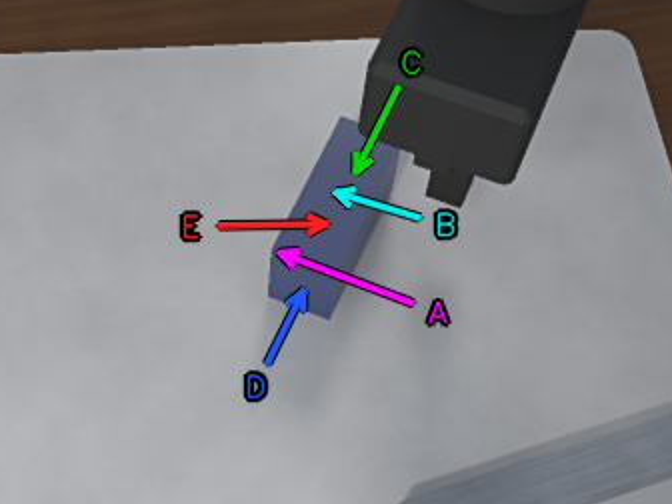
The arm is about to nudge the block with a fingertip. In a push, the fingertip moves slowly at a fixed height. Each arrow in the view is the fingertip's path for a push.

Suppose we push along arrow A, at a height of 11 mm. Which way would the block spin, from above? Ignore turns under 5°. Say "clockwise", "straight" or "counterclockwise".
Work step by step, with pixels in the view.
The push goes from (412, 302) to (280, 252).
In the view, it goes mostly left.
The center of mass is at (335, 217). Projected to the push's height, it's at (333, 227).
The push's line passes below the center of mass.
Pushing left, below the center of mass, turns it clockwise.
Answer: clockwise
